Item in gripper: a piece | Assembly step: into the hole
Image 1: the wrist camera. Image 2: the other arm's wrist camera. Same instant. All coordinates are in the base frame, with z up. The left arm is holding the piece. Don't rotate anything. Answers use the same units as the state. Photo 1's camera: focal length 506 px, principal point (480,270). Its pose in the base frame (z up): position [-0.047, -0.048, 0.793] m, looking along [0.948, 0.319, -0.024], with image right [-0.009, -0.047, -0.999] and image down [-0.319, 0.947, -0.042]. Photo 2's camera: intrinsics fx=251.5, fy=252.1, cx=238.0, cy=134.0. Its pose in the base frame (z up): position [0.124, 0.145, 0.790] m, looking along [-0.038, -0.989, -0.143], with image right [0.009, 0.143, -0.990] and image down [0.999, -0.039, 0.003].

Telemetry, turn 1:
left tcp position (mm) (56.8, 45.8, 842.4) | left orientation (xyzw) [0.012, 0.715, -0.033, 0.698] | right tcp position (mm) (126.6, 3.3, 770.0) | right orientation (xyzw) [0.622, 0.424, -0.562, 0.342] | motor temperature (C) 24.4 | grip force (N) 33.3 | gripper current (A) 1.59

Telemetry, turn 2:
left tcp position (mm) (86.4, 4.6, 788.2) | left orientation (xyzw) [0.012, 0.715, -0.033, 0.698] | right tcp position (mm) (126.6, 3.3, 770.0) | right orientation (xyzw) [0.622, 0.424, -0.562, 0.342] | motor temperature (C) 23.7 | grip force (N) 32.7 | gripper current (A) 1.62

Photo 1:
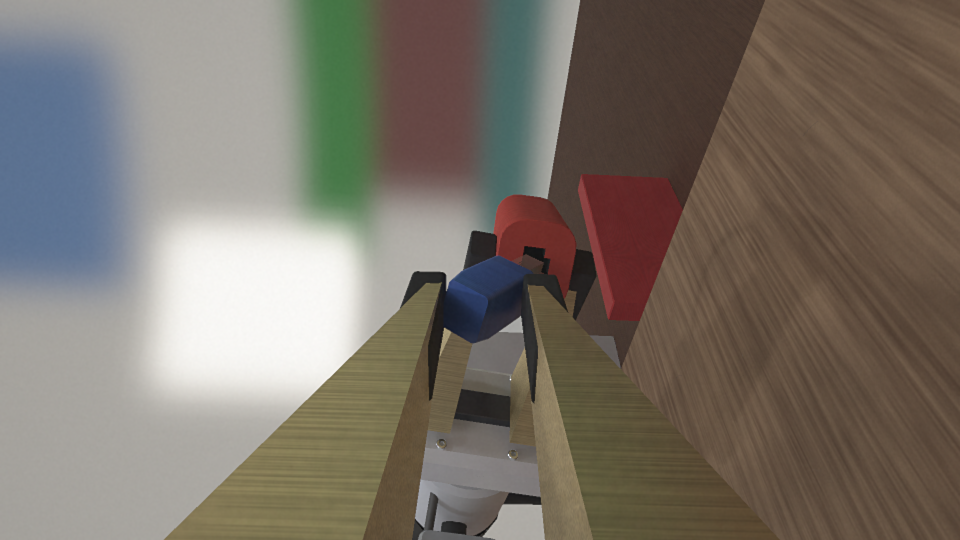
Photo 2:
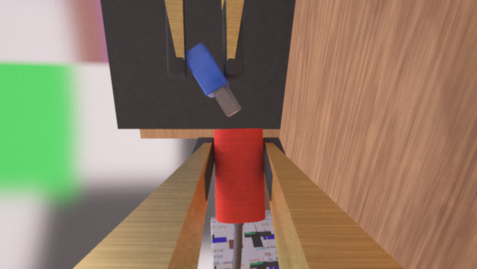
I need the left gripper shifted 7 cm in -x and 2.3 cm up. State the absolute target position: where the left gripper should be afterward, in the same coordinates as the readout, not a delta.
(16.4, 4.6, 811.2)

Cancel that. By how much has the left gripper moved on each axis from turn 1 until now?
(29.6, -41.2, -54.2)

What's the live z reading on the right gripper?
770.0

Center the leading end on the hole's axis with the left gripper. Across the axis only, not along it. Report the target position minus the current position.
(0.0, -0.4, -1.6)
